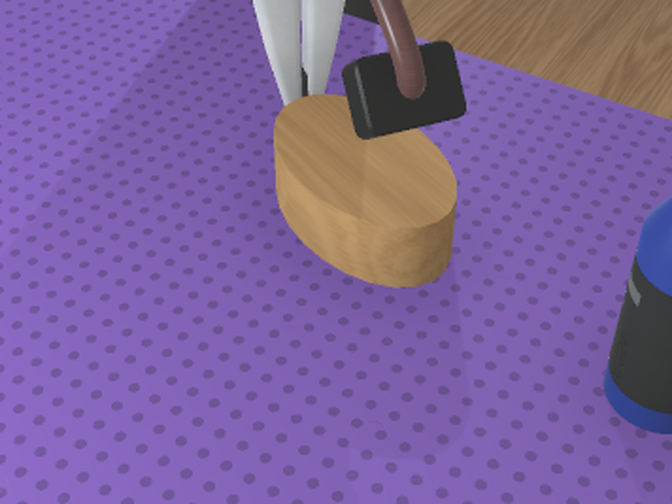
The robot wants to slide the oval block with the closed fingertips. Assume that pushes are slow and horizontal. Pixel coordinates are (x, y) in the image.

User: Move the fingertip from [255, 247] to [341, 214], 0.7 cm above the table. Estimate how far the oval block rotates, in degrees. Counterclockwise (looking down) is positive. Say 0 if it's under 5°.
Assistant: 0
